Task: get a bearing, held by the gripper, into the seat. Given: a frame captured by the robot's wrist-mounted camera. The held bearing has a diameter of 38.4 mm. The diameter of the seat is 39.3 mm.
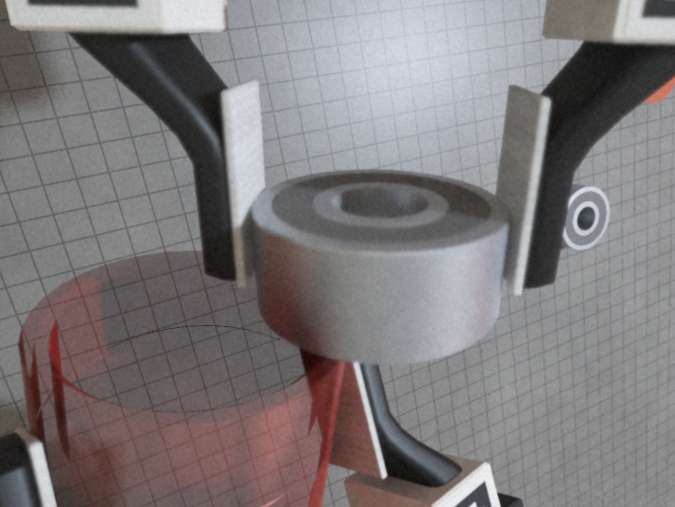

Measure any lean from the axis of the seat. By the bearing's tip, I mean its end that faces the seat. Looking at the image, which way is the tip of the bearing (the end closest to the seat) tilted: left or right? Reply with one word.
right
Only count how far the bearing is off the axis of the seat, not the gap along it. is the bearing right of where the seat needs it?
yes
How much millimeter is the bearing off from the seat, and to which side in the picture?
27.2 mm to the right
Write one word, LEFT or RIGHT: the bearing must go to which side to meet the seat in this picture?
LEFT
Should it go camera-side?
Yes.
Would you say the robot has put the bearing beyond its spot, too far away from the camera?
Yes
